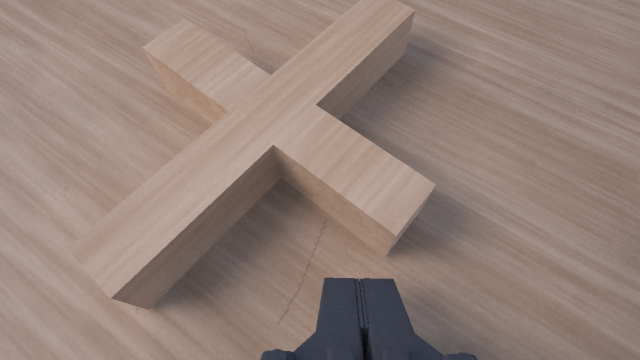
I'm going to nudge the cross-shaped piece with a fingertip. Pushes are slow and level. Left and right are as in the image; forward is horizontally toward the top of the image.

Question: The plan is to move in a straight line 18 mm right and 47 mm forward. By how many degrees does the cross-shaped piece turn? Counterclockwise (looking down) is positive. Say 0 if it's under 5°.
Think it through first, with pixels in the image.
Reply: The push goes from [357, 306] to [398, 175].
In the image, it goes mostly up.
The center of mass is at [276, 127]. Projected to the push's height, it's at [277, 131].
The push's line passes right of the center of mass.
Pushing up, right of the center of mass, turns it counterclockwise.
Answer: 23

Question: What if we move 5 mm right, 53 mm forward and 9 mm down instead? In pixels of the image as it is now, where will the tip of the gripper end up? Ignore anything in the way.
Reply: [360, 173]

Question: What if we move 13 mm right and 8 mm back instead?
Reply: [400, 332]

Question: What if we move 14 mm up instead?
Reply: [361, 299]
